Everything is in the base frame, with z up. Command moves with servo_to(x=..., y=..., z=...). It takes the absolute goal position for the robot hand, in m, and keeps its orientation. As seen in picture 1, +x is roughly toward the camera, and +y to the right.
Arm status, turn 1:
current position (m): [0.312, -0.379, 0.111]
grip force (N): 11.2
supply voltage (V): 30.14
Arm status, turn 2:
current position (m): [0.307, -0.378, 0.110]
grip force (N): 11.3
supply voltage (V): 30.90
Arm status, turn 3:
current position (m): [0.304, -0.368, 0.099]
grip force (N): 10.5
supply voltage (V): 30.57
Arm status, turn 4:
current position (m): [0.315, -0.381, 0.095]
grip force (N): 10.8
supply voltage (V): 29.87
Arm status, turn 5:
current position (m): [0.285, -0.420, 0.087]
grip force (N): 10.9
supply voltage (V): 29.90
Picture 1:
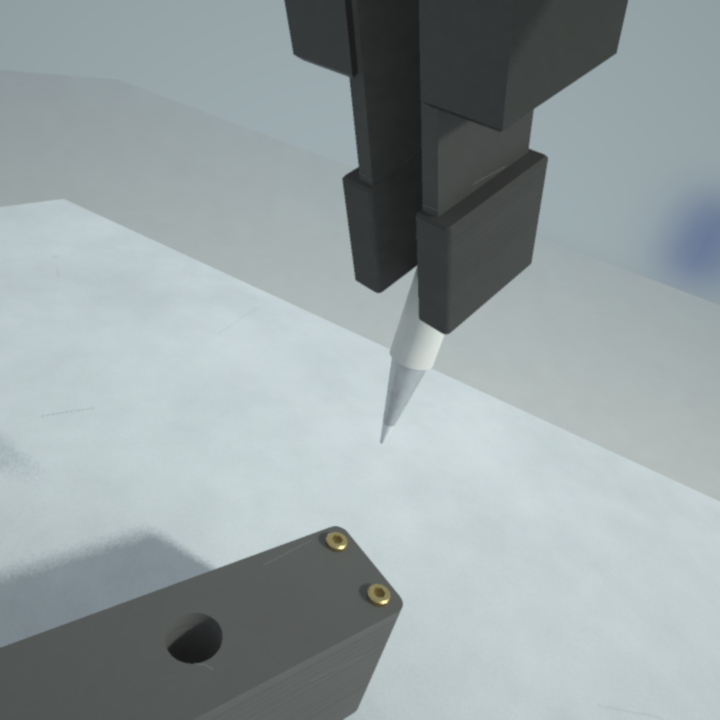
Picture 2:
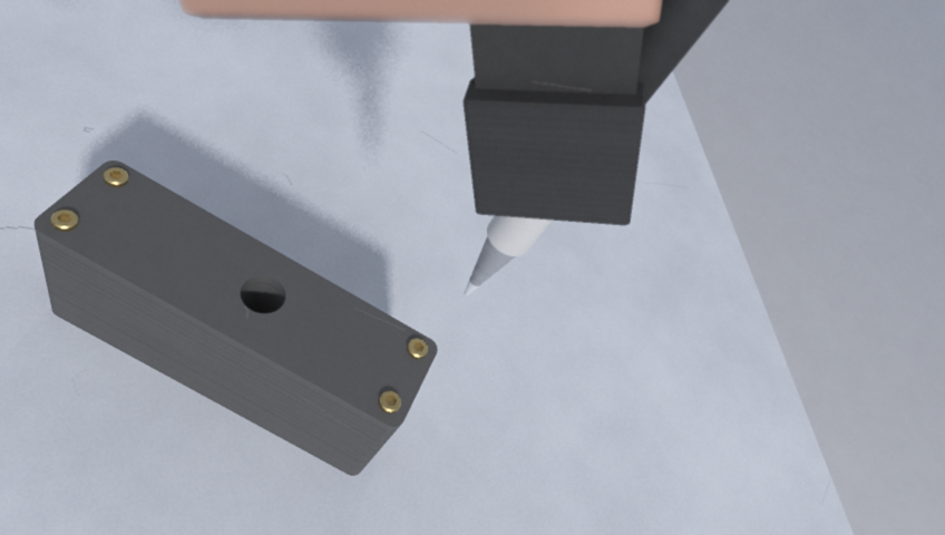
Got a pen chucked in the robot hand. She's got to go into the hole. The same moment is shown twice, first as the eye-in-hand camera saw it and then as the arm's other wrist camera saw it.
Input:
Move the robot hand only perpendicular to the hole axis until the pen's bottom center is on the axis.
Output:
servo_to(x=0.319, y=-0.448, z=0.087)
